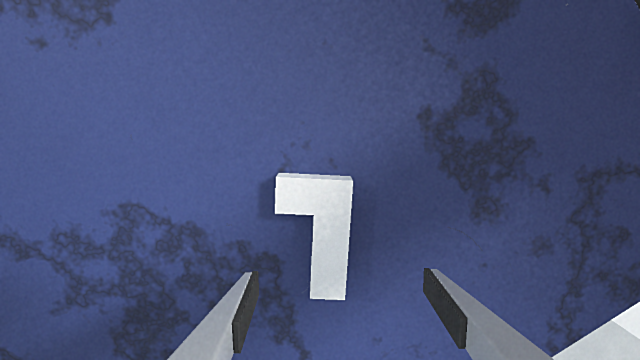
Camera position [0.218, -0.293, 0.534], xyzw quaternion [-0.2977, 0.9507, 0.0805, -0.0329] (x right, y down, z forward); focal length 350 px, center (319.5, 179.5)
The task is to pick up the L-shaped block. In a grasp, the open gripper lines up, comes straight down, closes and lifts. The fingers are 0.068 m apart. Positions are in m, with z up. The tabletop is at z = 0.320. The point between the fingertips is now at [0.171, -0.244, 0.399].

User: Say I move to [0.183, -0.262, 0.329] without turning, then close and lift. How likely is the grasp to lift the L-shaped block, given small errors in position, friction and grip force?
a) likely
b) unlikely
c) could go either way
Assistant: c

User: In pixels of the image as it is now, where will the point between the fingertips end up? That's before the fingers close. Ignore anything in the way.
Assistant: [334, 195]

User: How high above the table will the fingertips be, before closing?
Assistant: 0.009 m
